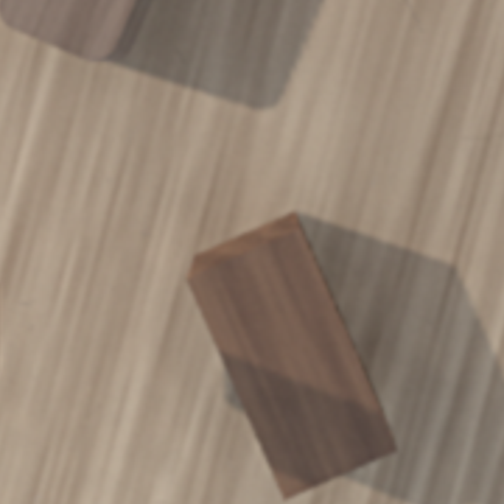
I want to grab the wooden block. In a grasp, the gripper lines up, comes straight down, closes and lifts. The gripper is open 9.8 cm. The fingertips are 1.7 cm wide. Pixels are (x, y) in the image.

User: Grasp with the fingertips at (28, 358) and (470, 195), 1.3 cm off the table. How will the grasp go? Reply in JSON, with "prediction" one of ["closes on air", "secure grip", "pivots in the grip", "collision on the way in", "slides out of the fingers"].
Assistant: {"prediction": "secure grip"}
